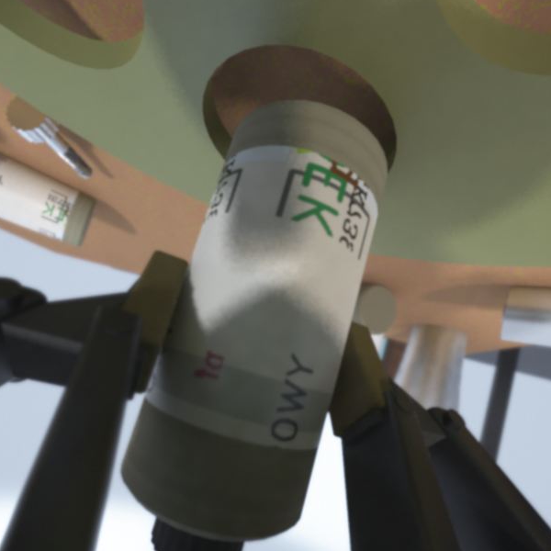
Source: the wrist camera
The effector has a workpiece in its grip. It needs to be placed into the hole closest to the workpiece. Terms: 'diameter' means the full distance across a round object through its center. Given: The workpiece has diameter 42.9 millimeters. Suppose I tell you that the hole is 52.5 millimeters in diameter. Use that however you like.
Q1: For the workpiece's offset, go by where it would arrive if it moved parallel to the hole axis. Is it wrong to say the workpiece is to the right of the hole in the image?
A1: No
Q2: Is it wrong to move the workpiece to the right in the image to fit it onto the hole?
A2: Yes
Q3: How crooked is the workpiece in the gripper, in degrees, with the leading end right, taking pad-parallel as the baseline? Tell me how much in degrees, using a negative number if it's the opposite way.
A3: 1
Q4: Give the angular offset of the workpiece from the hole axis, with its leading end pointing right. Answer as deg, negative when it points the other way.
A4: 0
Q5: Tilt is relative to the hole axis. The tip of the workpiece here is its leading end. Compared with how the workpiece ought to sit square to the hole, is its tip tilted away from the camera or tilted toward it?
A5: Away from the camera
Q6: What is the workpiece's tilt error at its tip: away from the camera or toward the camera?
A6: The tip is off by 2° away from the camera.
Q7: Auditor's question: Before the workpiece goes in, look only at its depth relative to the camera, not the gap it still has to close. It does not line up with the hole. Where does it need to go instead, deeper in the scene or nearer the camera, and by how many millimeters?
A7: Nearer the camera, 1 mm
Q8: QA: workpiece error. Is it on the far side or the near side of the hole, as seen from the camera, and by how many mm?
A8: Far side, 1 mm
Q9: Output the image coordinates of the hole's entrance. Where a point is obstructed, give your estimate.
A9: x=295, y=149
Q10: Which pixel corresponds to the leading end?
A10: x=308, y=166
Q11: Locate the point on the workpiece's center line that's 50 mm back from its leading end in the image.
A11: x=257, y=337
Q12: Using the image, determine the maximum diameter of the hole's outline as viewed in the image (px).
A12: 202 px
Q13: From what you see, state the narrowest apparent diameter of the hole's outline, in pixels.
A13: 149 px
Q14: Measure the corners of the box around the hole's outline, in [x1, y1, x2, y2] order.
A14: [202, 45, 396, 204]
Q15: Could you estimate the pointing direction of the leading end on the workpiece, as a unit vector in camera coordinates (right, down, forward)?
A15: [0.28, -0.95, 0.14]
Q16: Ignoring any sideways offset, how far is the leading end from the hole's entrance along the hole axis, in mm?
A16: 3 mm
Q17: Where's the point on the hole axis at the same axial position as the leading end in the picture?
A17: x=292, y=157
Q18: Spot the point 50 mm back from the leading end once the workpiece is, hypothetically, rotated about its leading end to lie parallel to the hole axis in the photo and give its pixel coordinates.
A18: x=256, y=337
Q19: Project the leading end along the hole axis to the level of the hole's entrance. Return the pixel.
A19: x=310, y=157
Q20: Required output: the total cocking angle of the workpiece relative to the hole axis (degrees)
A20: 2 degrees
